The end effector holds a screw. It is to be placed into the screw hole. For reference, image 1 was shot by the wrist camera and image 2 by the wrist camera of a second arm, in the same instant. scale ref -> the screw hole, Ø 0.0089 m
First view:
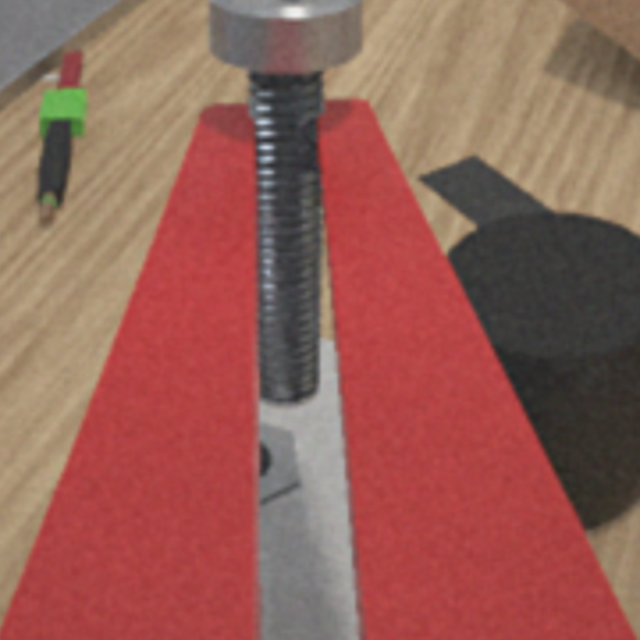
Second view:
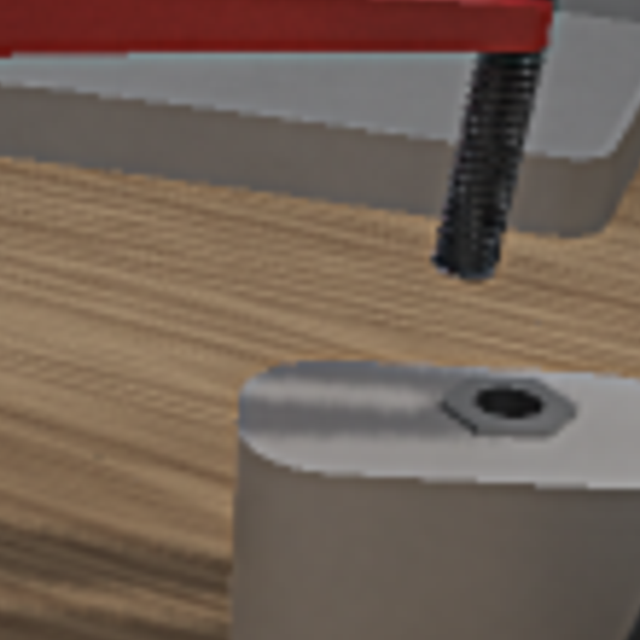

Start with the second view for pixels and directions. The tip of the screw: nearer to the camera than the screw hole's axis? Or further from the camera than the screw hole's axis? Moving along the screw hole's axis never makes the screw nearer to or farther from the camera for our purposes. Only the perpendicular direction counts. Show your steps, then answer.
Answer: The second view: tip at (462, 268), screw hole at (508, 402)
The first view: tip at (284, 389), screw hole at (236, 460)
Let g be the gap along the axis, d the offset away from the second view's camera, and s the offset to the right in the second view
s ≈ -6.9 mm
In the second view it looks 15.1 mm out along the axis: 0.91 g + 0.41 d + 0.01 s = 15.1
In the first view it looks 6.0 mm across the axis (right is positive): -0.99 d + 0.11 s = 6.0
Solving: g = 19.7 mm, d = -6.8 mm
So: nearer
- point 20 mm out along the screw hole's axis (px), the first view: (227, 347)
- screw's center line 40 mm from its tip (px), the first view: (285, 63)
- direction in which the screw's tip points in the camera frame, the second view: [-0.14, 0.82, 0.56]
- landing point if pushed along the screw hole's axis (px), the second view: (450, 420)
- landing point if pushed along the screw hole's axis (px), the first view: (290, 499)
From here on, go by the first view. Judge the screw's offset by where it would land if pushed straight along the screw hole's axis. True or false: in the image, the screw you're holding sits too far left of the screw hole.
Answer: False
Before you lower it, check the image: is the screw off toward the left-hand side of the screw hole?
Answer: No
